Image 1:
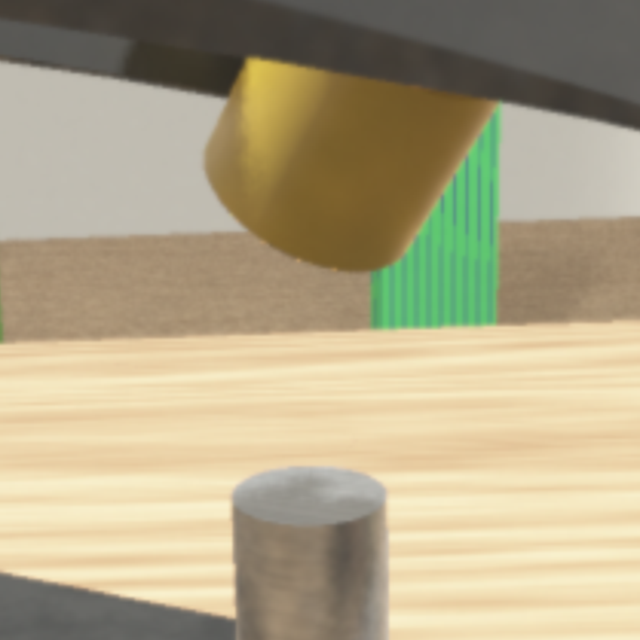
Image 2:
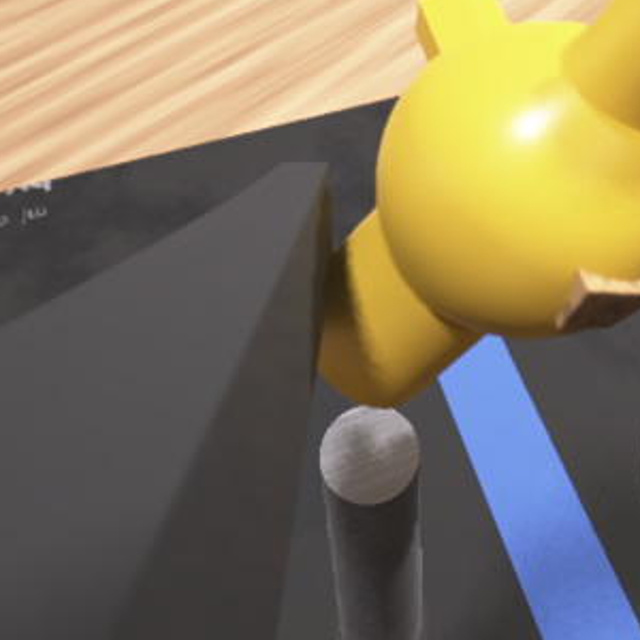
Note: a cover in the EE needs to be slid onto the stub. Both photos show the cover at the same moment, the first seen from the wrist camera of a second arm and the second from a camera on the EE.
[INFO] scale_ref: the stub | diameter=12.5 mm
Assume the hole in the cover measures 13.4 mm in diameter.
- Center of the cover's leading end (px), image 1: [307, 196]
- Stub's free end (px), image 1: [309, 494]
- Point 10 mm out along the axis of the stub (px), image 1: [306, 375]
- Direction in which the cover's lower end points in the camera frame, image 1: [-0.36, 0.68, 0.64]
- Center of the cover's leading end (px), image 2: [363, 333]
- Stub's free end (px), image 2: [369, 452]
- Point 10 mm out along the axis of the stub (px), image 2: [366, 407]
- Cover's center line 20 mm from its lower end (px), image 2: [471, 230]
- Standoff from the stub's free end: 24.1 mm
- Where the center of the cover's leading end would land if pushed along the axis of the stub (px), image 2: [371, 451]
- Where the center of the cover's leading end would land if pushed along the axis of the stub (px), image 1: [312, 494]

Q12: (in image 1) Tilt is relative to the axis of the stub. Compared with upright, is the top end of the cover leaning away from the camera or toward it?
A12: toward

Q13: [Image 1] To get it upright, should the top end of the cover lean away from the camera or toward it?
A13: away

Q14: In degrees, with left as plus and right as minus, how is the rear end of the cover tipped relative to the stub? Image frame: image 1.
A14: -25°

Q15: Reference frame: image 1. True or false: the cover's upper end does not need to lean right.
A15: true
